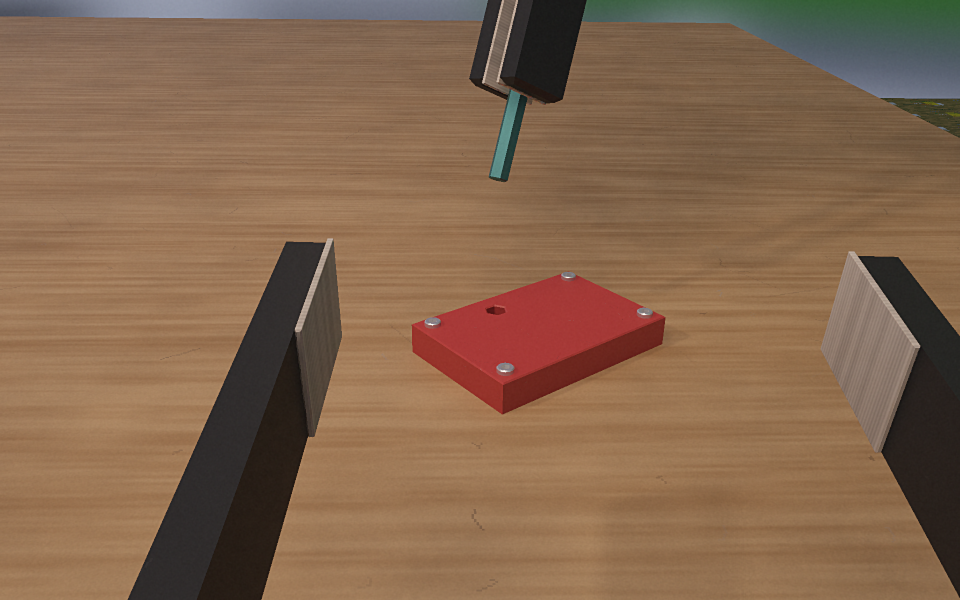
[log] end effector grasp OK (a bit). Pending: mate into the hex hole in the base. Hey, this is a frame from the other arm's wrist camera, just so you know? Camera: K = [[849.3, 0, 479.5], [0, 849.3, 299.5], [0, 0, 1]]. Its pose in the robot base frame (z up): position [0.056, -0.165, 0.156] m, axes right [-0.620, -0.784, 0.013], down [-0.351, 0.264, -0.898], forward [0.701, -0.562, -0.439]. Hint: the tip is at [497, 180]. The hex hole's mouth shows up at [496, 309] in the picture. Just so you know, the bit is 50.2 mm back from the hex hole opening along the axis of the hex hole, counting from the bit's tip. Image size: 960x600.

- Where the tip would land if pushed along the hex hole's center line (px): [494, 307]
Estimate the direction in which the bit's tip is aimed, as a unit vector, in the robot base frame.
[-0.19, 0.43, -0.88]
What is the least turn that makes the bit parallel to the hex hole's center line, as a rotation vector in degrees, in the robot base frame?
[-26, -11, 0]
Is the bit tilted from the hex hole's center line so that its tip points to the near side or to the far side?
Near side
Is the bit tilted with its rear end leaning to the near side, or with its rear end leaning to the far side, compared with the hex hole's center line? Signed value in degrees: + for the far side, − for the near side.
25.5
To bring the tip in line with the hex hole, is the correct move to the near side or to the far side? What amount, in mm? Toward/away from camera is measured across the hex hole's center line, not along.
2.2 mm to the near side
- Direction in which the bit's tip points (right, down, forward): [-0.23, 0.97, 0.01]
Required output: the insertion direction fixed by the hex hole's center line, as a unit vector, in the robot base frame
[0.00, 0.00, -1.00]
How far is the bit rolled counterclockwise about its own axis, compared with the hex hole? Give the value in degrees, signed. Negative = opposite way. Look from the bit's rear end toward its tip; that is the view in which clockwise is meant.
-0.8
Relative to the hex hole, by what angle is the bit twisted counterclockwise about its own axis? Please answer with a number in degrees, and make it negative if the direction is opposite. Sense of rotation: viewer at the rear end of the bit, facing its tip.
-0.8
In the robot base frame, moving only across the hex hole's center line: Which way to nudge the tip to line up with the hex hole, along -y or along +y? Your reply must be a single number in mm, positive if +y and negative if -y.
1.0
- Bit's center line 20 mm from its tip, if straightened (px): [499, 124]
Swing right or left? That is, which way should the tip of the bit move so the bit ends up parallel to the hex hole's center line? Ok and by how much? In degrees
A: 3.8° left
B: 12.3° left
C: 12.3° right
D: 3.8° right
C
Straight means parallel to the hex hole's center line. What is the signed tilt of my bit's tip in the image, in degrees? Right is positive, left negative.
-12.3°
